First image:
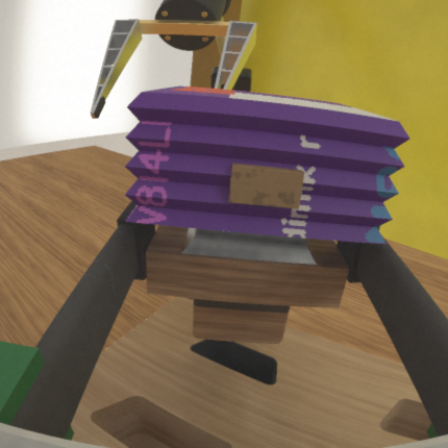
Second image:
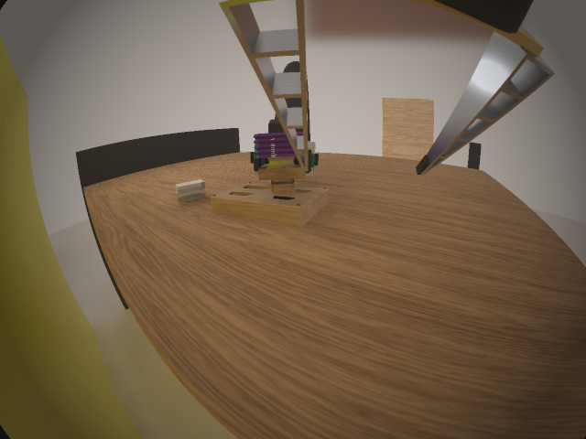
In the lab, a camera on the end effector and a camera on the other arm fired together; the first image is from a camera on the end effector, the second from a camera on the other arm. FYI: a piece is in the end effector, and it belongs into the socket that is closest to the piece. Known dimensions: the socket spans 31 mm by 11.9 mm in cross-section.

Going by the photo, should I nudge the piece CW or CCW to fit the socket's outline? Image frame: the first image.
Nudge it 28° CW.
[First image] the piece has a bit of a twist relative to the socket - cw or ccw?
ccw
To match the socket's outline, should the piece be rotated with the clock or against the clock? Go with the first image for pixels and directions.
with
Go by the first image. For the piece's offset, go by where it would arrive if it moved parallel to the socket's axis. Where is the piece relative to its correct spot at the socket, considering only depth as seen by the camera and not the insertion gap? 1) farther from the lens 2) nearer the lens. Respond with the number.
1
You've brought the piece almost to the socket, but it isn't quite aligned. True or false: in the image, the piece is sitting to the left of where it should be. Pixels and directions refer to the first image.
True
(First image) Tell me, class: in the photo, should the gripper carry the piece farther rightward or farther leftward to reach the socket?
It should carry it farther rightward.
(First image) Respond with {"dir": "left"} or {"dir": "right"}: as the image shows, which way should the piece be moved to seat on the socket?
{"dir": "right"}
